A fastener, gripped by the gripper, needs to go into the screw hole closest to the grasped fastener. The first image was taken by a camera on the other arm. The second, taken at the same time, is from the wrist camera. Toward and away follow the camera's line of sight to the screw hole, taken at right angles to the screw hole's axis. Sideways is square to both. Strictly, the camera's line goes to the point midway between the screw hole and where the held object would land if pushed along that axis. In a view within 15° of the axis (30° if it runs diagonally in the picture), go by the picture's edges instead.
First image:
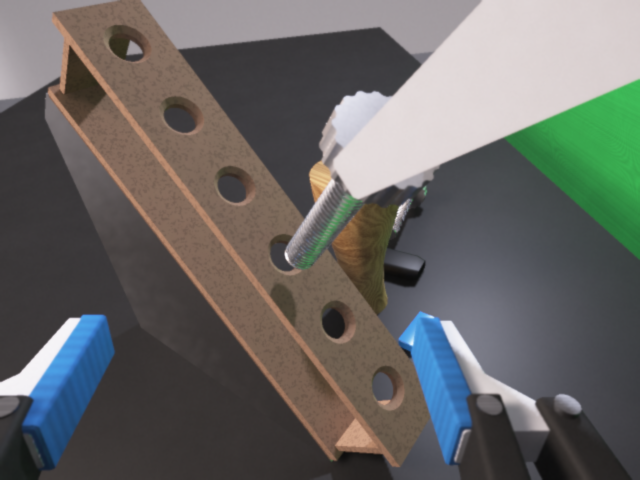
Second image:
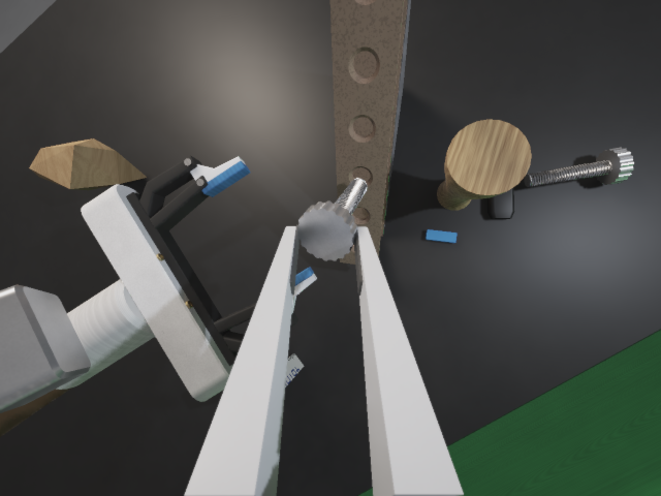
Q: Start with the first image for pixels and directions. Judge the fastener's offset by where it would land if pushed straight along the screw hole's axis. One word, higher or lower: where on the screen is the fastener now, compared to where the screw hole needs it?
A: lower
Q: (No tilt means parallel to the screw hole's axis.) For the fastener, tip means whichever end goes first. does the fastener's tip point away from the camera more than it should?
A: yes
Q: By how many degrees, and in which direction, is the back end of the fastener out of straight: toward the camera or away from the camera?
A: 5.7°, toward the camera
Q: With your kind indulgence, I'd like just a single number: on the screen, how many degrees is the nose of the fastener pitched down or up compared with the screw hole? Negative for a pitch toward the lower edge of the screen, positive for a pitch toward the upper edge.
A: -10.5°
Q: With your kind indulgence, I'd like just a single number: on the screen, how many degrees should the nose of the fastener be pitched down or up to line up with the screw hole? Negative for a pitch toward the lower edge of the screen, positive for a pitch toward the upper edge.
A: +10.5°
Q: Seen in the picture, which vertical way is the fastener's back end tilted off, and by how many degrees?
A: Up, 10.5°
